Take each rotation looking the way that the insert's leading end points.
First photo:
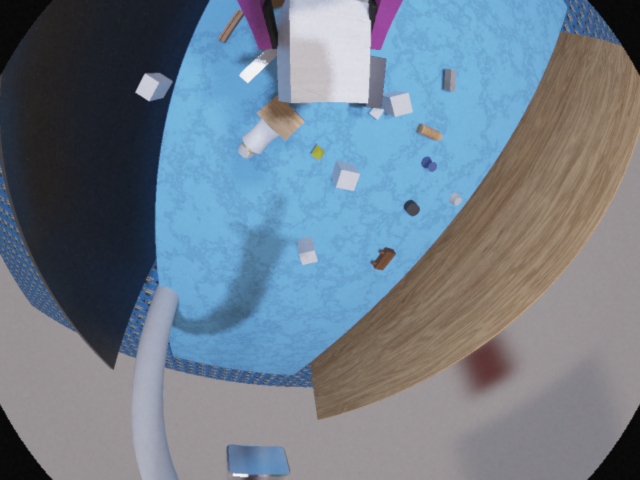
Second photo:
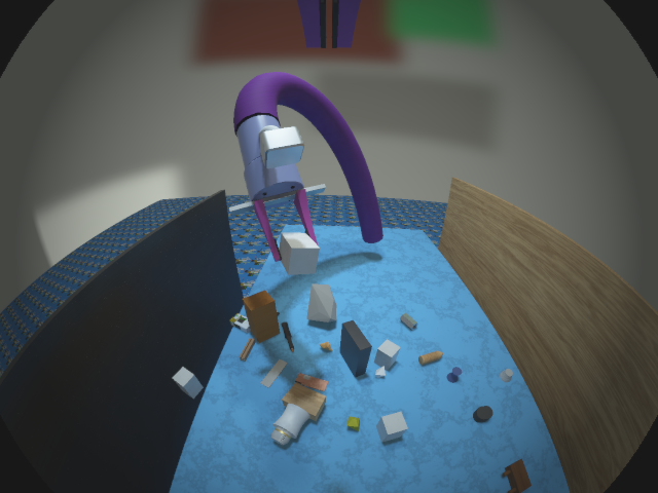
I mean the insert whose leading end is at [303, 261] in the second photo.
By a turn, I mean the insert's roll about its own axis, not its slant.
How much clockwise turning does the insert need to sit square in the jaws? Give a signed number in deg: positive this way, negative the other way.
18.2
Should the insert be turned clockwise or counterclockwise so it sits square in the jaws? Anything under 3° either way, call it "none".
Clockwise
